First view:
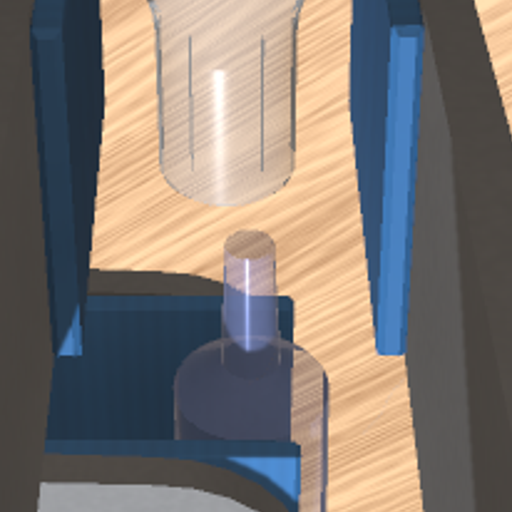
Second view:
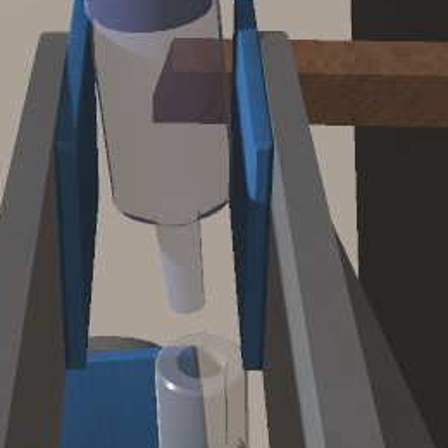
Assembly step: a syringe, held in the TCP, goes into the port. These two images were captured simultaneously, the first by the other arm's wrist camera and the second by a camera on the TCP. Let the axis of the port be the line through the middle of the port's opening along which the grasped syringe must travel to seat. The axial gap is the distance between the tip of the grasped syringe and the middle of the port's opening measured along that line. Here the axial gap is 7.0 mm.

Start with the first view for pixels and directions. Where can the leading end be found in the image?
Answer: [249, 244]
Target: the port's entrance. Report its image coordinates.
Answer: [227, 165]
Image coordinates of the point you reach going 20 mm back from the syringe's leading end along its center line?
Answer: [251, 432]
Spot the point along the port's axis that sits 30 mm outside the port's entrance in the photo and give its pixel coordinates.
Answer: [229, 434]
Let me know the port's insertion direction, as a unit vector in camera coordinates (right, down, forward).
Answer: [-0.02, -0.83, -0.56]
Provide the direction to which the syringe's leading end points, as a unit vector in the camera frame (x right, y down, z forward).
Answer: [-0.03, -0.86, -0.51]
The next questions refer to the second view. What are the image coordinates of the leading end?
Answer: [187, 303]
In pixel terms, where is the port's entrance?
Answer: [201, 361]
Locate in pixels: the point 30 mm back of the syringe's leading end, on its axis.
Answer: [159, 61]
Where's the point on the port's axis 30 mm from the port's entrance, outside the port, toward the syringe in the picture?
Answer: [193, 130]
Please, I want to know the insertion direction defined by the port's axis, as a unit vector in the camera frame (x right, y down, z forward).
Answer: [0.06, 0.86, 0.50]
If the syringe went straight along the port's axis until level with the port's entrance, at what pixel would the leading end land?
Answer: [189, 351]
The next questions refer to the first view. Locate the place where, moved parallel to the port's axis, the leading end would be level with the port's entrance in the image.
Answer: [249, 176]
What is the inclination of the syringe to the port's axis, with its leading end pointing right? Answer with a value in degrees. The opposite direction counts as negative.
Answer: -1
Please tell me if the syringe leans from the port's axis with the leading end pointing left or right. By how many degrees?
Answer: left, 1 degree
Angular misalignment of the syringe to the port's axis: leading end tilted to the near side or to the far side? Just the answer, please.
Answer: far side
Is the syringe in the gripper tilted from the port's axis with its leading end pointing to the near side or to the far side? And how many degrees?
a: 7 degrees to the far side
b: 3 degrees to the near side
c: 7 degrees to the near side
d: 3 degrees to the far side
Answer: d
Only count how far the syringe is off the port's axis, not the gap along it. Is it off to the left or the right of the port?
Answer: right
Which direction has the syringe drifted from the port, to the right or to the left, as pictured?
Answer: It has drifted to the right.
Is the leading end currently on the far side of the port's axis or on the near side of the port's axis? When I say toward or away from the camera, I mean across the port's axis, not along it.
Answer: near side
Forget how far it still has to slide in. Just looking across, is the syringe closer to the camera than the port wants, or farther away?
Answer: closer
